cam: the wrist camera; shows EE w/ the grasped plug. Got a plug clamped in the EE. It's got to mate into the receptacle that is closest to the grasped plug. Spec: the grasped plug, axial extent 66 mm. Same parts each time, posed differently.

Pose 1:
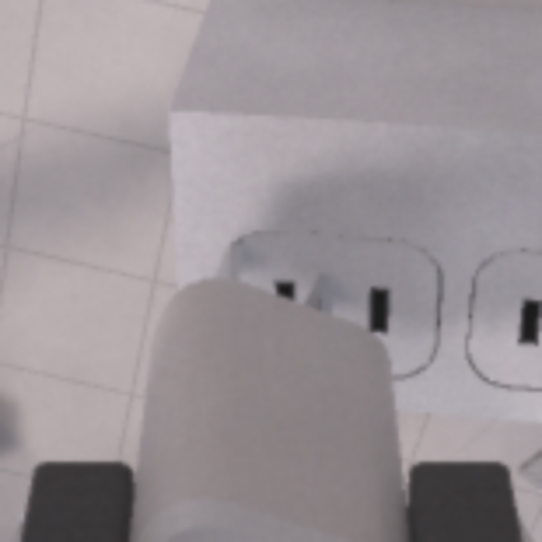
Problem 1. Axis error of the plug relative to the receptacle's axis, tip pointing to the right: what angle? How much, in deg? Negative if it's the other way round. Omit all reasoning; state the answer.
-6

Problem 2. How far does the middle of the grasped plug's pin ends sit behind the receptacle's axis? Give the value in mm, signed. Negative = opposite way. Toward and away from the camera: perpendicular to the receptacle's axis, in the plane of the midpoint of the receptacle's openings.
-3.9

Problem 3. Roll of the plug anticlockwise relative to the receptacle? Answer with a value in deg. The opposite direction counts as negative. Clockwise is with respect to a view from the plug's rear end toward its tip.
-23

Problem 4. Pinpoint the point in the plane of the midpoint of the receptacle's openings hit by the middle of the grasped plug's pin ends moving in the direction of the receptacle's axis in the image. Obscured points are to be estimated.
(272, 271)

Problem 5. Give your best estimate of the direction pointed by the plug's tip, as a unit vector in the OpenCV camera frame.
[0.00, -0.62, 0.78]

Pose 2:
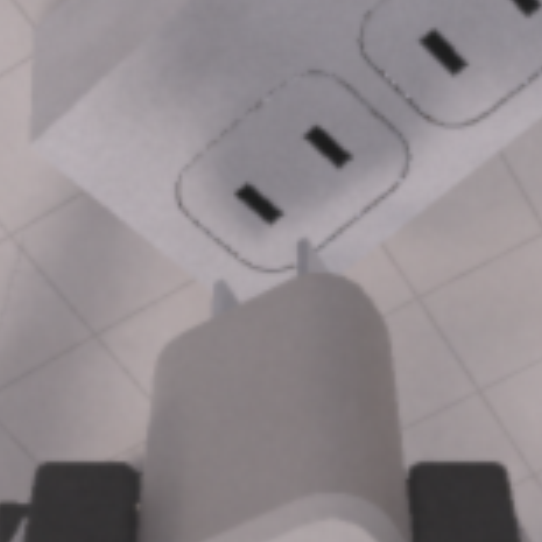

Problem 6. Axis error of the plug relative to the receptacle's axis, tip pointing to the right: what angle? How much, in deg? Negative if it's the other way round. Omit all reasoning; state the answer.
5

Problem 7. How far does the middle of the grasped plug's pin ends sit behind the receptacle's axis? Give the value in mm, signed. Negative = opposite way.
7.5

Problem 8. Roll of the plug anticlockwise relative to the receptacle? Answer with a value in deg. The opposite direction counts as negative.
-13

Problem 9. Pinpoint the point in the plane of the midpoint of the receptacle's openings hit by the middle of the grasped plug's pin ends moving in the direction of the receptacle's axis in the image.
(262, 228)

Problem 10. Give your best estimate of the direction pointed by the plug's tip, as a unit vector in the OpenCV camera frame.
[0.00, -0.62, 0.78]

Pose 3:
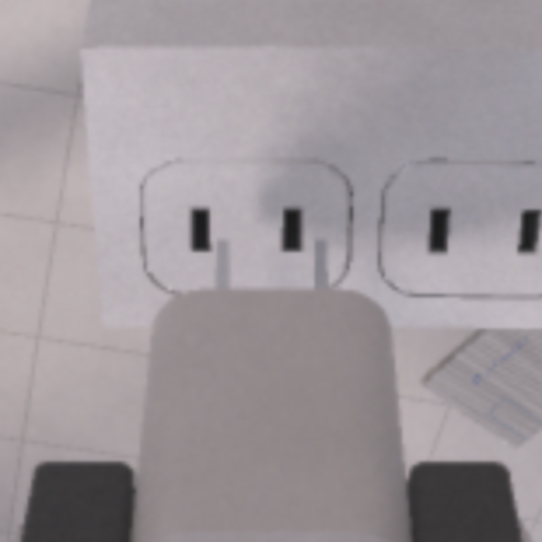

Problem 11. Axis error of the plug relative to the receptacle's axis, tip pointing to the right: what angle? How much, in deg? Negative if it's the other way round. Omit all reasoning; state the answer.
0

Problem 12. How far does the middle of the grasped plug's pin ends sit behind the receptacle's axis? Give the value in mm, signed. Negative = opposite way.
-3.5

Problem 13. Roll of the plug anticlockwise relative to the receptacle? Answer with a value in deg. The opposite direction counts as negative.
0

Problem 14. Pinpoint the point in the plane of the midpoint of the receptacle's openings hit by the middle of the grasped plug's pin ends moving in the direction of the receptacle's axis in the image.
(271, 209)

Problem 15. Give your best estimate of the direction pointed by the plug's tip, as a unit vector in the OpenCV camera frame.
[0.00, -0.67, 0.75]

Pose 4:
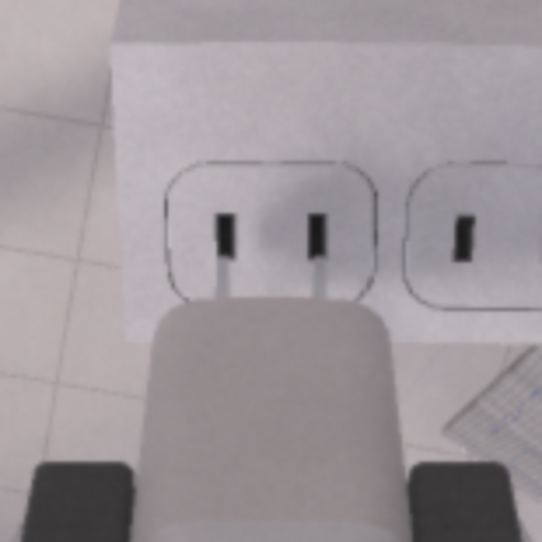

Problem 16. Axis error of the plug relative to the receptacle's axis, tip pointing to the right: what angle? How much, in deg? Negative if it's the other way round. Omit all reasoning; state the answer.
0

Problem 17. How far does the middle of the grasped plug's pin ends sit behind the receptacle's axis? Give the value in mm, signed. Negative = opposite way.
0.0

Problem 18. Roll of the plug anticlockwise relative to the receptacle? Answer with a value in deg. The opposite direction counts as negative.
0

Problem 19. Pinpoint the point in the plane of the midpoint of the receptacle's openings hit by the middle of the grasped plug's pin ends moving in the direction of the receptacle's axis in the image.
(271, 237)

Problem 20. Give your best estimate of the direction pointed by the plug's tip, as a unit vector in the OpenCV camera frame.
[0.00, -0.62, 0.78]

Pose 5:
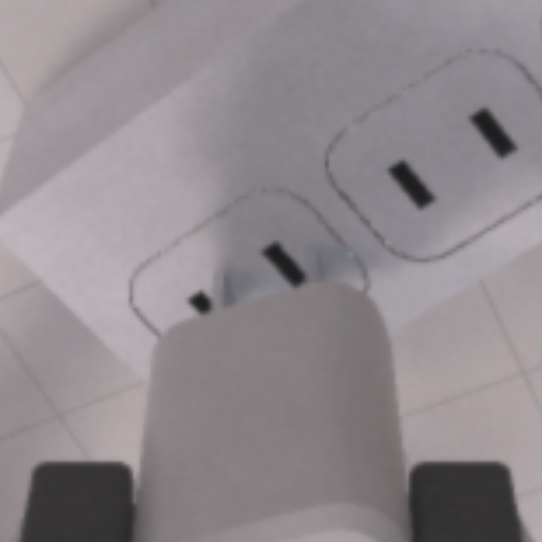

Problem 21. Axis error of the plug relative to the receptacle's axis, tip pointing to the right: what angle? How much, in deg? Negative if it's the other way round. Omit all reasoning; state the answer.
-1

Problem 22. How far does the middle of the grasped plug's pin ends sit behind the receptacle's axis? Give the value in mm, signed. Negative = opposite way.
-2.6

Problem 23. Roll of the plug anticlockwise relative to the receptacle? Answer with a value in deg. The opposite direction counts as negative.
-20

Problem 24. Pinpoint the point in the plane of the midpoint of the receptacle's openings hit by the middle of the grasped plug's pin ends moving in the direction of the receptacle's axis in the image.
(271, 274)

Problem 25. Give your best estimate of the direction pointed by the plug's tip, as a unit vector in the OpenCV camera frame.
[0.00, -0.62, 0.78]
